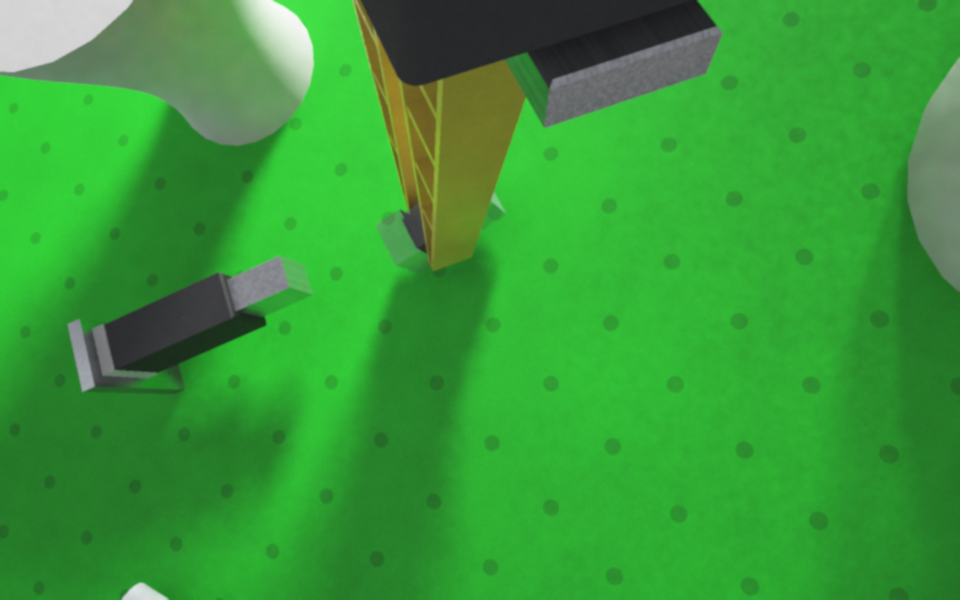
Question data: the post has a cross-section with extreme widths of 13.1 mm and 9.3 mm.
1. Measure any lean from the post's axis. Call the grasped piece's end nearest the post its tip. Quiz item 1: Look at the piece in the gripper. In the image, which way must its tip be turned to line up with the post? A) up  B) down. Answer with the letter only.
A
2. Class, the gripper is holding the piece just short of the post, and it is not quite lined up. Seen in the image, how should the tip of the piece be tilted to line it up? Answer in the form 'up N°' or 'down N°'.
up 7°
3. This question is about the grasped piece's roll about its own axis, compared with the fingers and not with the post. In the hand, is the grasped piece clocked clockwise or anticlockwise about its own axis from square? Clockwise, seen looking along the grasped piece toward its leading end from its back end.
Anticlockwise
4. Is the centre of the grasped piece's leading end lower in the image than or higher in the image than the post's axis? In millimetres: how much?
Lower, 4.7 mm
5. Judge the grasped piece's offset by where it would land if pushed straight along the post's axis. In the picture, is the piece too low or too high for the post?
It's too low in the picture.
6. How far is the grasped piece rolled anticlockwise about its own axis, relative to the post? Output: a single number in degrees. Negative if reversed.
2
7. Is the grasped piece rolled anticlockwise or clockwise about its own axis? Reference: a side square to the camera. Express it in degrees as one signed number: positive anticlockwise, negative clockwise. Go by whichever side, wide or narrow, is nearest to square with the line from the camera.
-20
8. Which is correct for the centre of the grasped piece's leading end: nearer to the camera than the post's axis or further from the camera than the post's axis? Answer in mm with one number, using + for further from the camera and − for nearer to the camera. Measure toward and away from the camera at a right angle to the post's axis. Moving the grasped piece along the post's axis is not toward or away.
9.8
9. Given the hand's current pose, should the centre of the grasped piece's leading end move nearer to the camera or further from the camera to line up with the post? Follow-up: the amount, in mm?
Nearer, 9.8 mm
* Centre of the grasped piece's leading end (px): (397, 249)
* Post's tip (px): (296, 275)
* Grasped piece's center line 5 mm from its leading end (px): (411, 240)
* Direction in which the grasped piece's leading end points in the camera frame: [-0.85, 0.49, 0.20]
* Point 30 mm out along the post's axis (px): (394, 232)
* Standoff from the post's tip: 26.2 mm
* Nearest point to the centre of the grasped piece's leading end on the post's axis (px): (381, 238)
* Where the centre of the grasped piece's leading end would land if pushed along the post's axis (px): (316, 285)
